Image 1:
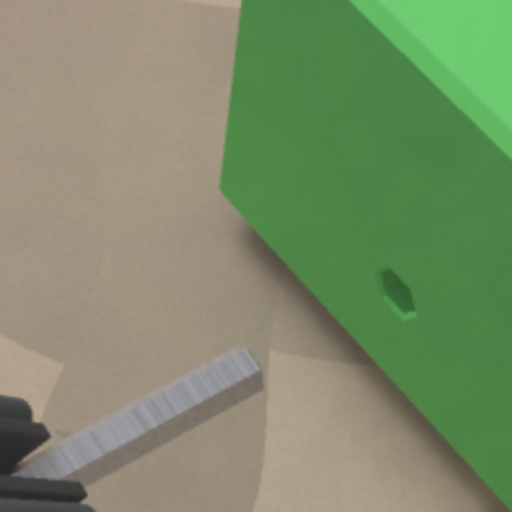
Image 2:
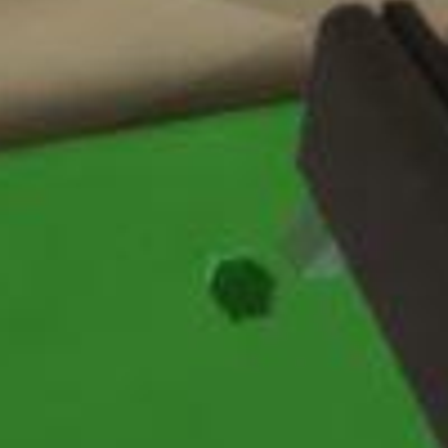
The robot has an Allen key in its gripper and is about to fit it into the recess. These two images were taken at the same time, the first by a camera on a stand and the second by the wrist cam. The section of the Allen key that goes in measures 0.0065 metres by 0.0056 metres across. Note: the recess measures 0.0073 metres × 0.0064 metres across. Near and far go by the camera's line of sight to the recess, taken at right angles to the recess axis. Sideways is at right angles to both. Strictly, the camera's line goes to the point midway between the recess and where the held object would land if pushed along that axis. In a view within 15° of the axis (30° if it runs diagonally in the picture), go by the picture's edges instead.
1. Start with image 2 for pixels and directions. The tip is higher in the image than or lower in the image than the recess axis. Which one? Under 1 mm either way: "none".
lower
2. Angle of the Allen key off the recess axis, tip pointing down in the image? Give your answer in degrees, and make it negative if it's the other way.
-1
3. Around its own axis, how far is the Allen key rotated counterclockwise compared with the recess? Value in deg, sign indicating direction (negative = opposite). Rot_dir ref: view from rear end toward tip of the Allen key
-9
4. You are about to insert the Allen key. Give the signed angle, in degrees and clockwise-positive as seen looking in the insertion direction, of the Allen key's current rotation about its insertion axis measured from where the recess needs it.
+9°
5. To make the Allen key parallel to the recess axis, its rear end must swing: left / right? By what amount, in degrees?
left, 3°
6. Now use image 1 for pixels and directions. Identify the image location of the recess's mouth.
(395, 293)
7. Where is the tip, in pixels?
(251, 367)
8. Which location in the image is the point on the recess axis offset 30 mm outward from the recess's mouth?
(212, 408)
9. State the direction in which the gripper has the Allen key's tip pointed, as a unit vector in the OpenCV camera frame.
[0.83, -0.37, 0.41]
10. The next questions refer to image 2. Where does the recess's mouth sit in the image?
(243, 286)
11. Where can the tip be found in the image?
(310, 248)
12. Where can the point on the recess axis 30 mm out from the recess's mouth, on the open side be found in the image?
(307, 180)
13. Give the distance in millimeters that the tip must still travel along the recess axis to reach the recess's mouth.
24.2 mm
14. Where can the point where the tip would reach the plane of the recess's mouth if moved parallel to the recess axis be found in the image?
(257, 327)
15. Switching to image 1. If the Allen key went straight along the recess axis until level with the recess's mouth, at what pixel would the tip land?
(399, 274)
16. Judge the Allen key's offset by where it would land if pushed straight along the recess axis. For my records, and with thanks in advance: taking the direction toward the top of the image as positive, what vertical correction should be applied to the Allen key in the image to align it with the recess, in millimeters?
-1.8 mm
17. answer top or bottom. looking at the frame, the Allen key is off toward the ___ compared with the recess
top
